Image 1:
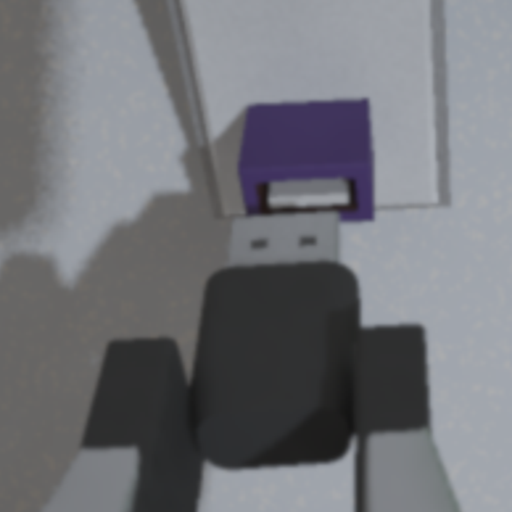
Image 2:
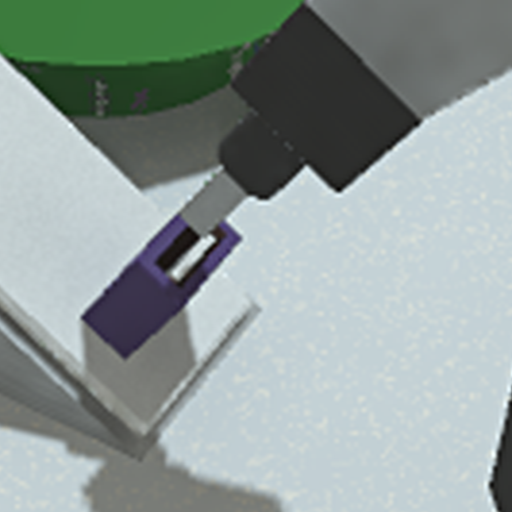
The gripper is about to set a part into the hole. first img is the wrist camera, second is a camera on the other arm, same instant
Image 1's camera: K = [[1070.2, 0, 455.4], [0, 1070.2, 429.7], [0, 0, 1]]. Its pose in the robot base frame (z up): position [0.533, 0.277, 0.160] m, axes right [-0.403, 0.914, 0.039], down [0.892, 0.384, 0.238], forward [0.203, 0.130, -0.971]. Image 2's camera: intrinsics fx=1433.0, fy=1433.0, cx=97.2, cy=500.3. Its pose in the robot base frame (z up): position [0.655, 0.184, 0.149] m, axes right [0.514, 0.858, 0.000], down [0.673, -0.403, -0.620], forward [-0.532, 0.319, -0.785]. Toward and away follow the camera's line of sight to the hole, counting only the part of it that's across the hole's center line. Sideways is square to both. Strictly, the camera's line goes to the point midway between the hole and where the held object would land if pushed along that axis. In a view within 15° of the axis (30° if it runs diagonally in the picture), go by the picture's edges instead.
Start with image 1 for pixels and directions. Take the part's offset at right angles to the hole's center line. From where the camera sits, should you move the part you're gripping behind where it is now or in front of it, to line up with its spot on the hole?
Behind

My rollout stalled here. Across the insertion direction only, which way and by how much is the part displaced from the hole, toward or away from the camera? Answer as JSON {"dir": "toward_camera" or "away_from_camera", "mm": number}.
{"dir": "toward_camera", "mm": 2.2}

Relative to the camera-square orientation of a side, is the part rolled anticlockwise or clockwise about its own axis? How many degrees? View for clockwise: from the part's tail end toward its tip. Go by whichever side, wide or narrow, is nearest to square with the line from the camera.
10.6° anticlockwise

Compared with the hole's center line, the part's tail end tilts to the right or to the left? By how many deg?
1.0° right
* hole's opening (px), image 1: (307, 197)
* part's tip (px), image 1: (288, 230)
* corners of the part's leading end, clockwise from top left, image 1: (232, 217), (338, 210), (342, 243), (238, 250)
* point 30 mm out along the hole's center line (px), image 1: (295, 355)
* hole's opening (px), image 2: (191, 248)
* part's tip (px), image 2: (213, 199)
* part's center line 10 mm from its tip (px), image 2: (257, 156)
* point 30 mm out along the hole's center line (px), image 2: (322, 122)
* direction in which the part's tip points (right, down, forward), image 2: [-0.44, 0.33, 0.84]
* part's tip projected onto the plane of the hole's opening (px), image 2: (171, 241)
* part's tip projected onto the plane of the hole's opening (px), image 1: (292, 180)
